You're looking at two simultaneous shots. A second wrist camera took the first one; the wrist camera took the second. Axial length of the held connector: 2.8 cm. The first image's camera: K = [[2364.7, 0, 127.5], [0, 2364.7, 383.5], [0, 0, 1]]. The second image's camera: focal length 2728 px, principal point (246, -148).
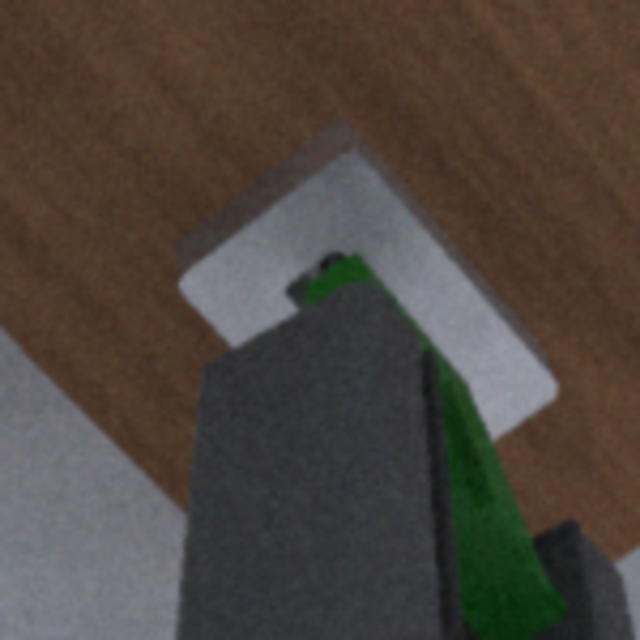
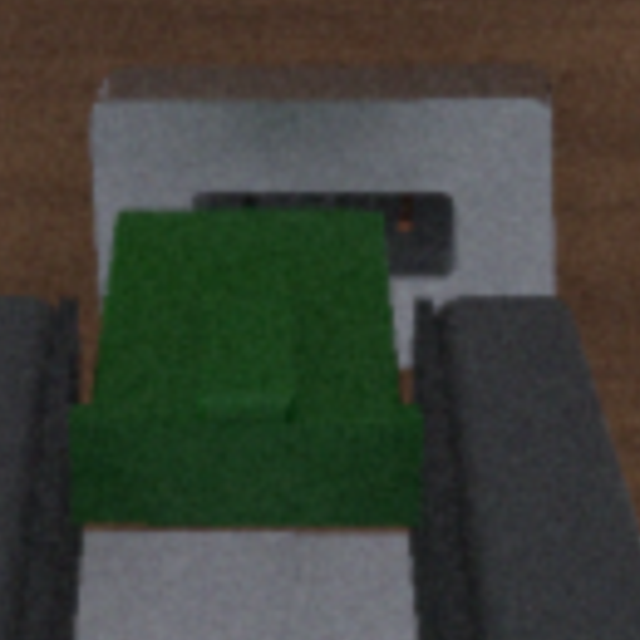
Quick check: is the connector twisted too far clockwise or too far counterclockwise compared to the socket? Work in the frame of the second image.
clockwise
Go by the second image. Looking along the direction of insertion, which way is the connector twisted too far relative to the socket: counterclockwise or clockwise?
clockwise
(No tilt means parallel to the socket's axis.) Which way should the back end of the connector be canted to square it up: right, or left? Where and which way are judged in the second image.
It should be canted left.
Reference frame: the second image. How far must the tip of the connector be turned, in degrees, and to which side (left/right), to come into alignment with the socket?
5 degrees, right
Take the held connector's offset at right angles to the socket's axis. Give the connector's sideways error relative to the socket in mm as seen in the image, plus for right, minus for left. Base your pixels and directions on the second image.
-4 mm
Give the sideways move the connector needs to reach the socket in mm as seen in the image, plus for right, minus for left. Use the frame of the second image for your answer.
+4 mm
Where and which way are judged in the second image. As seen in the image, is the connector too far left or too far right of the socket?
Too far left
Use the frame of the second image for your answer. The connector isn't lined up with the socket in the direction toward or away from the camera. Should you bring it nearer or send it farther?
Farther
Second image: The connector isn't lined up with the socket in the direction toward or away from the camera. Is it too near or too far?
Too near
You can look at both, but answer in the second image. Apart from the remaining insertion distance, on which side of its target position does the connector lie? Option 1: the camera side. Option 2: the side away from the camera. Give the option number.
1
